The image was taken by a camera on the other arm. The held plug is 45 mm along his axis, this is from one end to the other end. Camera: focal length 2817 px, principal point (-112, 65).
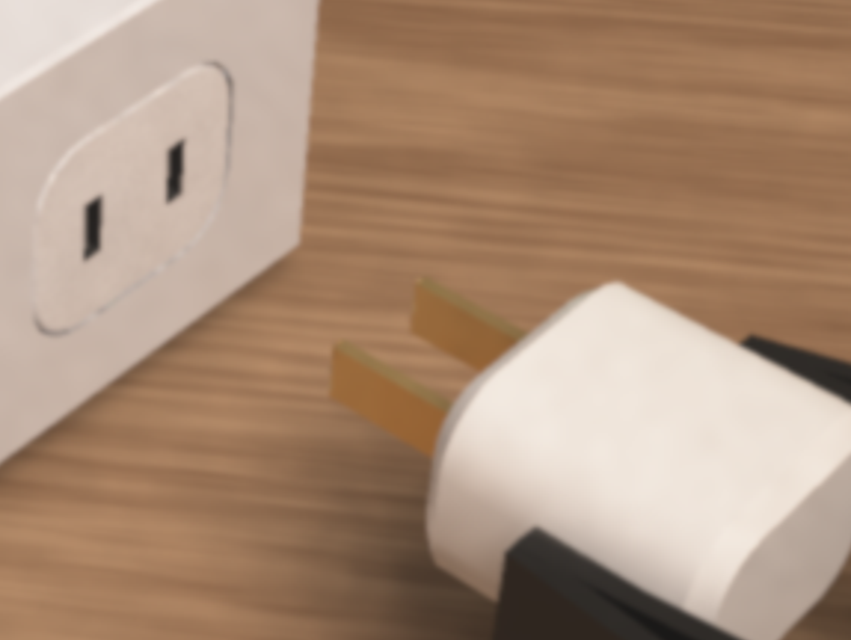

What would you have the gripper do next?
It's lined up and straight, so guide it straight in.
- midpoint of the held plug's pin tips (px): (374, 334)
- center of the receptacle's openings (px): (134, 199)
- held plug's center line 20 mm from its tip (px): (549, 434)
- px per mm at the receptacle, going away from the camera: 4.9
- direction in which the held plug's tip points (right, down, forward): [-0.70, -0.41, 0.59]
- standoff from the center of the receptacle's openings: 0.0306 m
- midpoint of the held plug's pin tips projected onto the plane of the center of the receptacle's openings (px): (134, 196)
